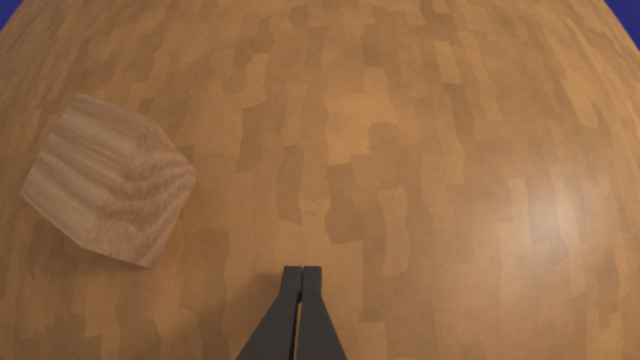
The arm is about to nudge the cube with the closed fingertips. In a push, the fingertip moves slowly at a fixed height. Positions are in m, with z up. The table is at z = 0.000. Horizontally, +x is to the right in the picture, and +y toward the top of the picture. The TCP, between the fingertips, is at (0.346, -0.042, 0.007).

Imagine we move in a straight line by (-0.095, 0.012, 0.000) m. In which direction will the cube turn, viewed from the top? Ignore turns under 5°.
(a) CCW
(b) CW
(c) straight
b
